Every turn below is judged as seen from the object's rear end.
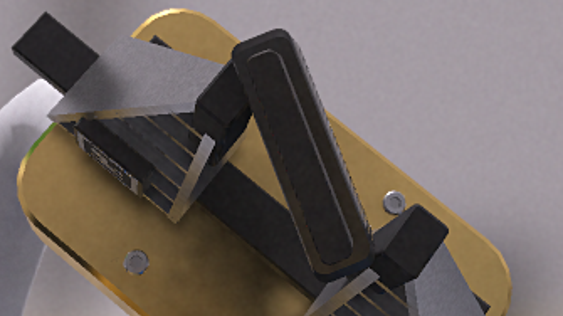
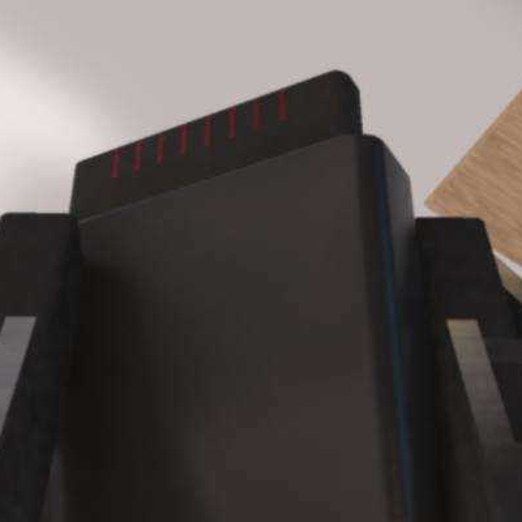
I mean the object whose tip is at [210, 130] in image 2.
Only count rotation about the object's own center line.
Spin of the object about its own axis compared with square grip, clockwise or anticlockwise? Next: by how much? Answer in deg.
Anticlockwise, 30°
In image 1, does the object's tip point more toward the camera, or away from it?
Toward
